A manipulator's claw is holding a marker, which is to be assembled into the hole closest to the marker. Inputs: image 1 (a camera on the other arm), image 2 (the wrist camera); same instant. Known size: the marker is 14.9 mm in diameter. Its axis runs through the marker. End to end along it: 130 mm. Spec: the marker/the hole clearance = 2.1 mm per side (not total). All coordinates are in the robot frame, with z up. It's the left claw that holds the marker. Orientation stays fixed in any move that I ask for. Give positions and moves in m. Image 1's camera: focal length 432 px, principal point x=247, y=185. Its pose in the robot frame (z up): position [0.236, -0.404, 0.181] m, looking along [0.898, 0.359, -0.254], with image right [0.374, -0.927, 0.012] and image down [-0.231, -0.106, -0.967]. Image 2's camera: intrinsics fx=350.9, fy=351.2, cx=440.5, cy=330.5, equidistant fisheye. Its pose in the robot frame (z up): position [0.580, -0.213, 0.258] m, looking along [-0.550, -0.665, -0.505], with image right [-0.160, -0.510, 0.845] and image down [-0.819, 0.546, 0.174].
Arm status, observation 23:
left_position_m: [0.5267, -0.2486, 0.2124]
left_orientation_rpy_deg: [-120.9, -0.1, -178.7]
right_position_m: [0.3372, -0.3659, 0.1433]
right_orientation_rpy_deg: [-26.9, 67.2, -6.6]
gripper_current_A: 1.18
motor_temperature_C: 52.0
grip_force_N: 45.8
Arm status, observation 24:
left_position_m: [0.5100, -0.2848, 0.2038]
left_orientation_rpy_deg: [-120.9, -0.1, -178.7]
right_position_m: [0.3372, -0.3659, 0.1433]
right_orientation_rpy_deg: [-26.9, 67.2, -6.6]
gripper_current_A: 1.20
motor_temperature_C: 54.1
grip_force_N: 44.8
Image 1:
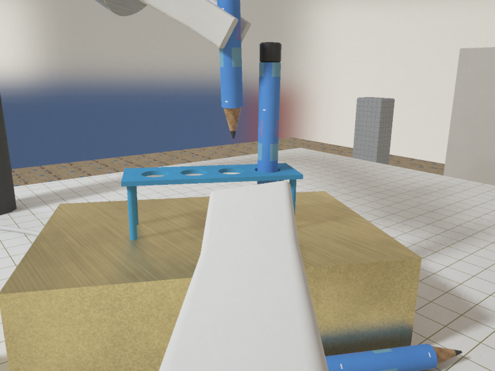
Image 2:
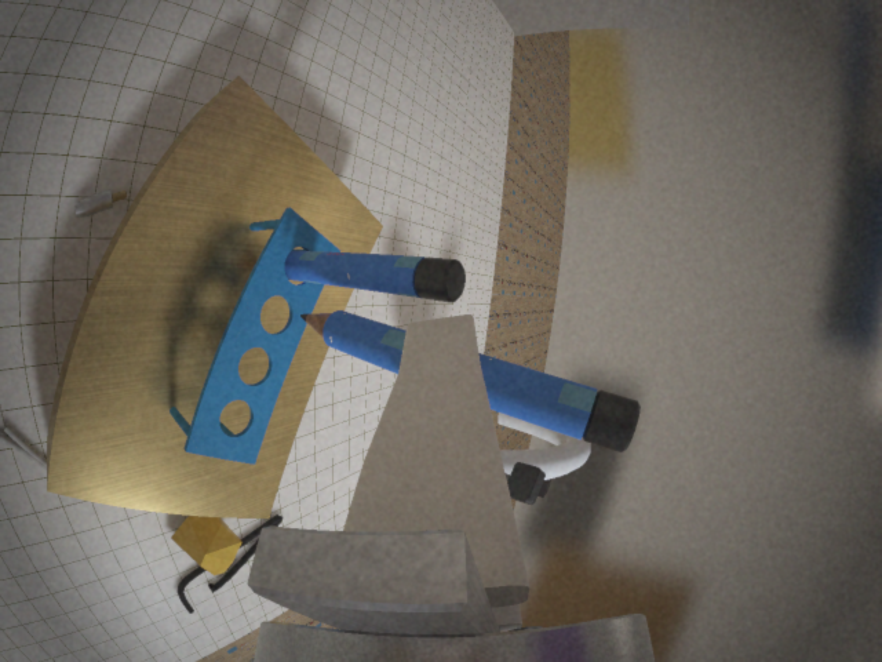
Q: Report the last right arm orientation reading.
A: [-26.9, 67.2, -6.6]

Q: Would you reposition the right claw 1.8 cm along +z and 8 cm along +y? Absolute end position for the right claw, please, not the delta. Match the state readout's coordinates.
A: [0.3372, -0.2859, 0.1613]
